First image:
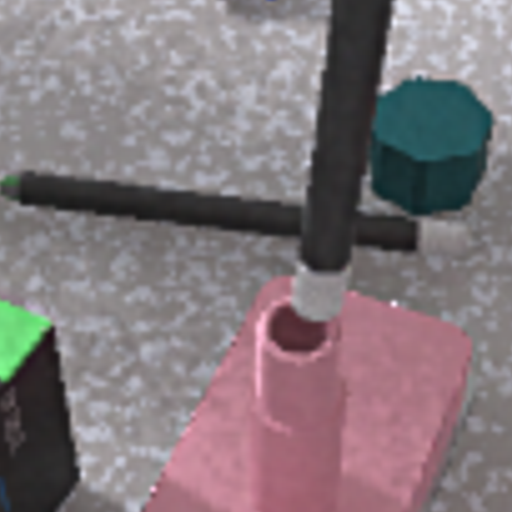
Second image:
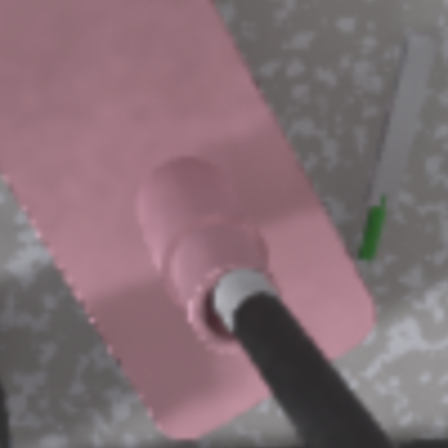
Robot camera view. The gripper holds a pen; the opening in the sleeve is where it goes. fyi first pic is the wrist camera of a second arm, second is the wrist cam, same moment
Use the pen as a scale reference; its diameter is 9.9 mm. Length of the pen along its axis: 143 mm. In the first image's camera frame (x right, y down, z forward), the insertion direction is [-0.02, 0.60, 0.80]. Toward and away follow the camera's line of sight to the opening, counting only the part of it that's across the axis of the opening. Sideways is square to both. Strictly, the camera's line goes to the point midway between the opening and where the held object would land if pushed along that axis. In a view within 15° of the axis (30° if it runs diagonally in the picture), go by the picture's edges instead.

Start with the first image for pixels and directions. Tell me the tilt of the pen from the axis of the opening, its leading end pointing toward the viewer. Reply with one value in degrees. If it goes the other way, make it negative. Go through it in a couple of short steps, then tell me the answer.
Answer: Leading end at [316, 305]
50 mm back along its center line: [346, 109]
If it were straight, that would be at [326, 114]
The difference has a component of 6.3 px away from the viewer
At about 4.09 px/mm, that's 6.3 / 4.09 = 1.5 mm
Its rear end leans asin(1.5 / 50) = 2° that way, so its leading end points toward the viewer
So: 2
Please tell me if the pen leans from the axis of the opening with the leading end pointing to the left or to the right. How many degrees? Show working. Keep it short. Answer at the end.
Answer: Leading end at [316, 305]
50 mm back along its center line: [346, 109]
If it were straight, that would be at [326, 114]
The difference has a component of 20.6 px to the right
At about 5.94 px/mm, that's 20.6 / 5.94 = 3.5 mm
Its rear end leans asin(3.5 / 50) = 4° that way, so its leading end points to the left
So: left, 4°
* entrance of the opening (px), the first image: [299, 327]
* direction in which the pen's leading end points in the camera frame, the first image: [-0.09, 0.62, 0.78]
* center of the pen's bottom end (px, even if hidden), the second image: [241, 294]
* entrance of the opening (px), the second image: [237, 309]
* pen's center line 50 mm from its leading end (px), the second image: [317, 401]
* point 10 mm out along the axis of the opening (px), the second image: [248, 332]
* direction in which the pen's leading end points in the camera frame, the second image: [-0.23, -0.18, 0.96]
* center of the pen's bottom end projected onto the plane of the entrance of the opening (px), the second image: [237, 286]
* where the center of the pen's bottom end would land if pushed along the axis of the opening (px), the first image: [316, 316]
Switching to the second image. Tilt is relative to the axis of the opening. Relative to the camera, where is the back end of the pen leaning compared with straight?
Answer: Toward the camera
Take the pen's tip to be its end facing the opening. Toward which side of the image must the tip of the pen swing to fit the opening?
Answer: Right
